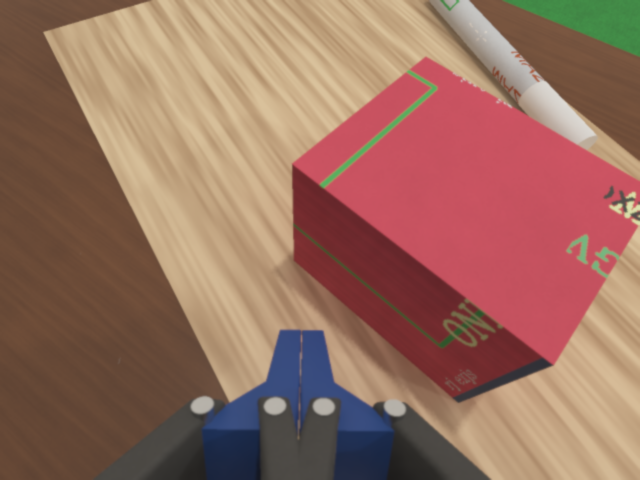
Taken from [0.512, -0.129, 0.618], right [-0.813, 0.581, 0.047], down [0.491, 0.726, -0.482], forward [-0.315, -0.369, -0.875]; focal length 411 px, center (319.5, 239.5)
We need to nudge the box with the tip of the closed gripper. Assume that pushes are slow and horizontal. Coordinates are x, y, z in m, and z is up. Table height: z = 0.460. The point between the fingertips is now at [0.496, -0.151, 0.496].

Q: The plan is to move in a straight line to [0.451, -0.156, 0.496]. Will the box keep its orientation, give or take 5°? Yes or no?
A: Yes

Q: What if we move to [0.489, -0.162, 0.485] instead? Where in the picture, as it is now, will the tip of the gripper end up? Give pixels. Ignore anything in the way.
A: [298, 326]

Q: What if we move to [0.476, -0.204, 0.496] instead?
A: [263, 201]

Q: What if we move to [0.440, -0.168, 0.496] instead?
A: [407, 224]

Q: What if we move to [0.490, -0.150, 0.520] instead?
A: [325, 326]

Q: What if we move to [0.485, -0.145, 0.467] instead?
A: [336, 374]

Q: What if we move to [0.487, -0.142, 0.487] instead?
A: [343, 373]

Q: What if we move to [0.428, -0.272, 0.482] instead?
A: [276, 76]
